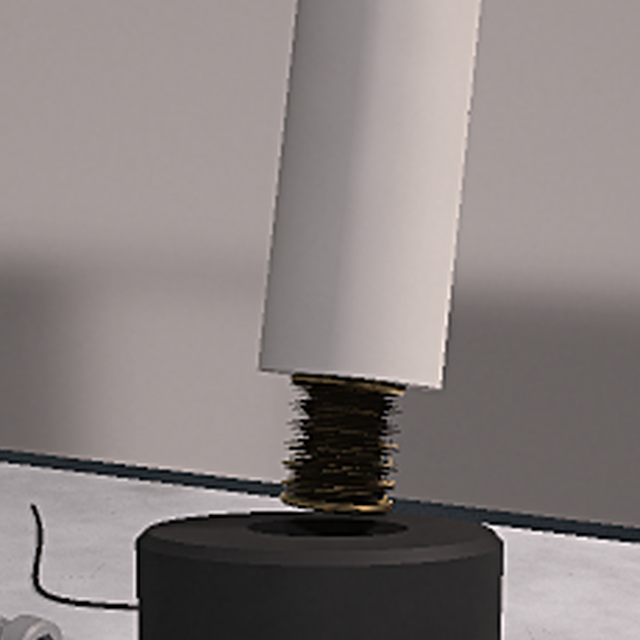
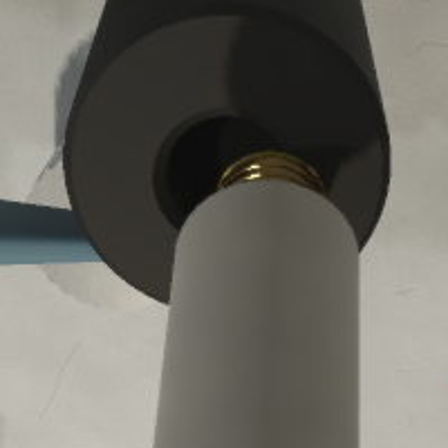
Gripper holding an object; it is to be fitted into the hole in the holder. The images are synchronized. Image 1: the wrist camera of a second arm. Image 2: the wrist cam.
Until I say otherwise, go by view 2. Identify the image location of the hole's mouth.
(226, 180)
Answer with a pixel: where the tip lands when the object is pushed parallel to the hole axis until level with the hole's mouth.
(270, 193)
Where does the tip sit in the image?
(270, 198)
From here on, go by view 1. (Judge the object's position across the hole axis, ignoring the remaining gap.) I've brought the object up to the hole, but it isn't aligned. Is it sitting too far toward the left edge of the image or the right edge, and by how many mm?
The right edge, 1.1 mm
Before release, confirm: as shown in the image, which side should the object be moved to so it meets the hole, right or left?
Left
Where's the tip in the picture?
(335, 507)
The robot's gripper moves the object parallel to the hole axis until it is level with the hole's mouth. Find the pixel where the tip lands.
(335, 521)
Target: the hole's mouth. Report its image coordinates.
(327, 526)
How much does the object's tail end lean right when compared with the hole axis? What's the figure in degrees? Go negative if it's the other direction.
6
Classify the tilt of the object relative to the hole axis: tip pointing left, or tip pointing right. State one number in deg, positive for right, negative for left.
-6
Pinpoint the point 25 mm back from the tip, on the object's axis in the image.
(355, 316)
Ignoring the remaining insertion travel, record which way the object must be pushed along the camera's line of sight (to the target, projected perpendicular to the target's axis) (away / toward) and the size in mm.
Toward, 6.4 mm
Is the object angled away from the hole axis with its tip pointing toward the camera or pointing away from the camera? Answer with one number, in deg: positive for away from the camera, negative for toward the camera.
1
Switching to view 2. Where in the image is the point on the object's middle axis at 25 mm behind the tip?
(264, 298)
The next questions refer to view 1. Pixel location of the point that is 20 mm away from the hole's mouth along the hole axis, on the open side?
(327, 367)
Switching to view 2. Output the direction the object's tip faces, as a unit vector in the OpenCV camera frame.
[0.05, -0.68, 0.73]
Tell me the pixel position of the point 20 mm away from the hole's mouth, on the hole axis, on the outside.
(223, 243)
